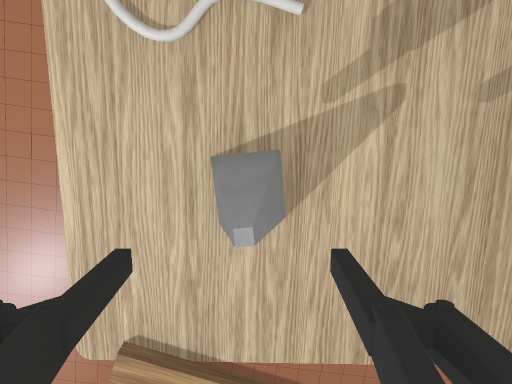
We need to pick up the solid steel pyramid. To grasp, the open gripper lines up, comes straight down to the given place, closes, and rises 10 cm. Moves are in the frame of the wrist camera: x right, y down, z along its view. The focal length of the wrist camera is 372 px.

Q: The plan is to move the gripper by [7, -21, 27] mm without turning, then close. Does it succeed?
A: Yes

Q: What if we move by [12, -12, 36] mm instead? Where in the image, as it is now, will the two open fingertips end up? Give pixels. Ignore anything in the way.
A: [181, 221] and [340, 221]

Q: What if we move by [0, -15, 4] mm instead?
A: [135, 221] and [328, 221]

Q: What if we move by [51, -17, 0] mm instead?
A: [262, 217] and [461, 217]

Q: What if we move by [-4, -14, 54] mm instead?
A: [158, 215] and [304, 215]

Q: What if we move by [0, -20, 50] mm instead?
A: [163, 206] and [311, 205]

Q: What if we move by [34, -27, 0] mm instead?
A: [218, 193] and [417, 192]

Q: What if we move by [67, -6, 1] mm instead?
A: [301, 243] and [499, 243]
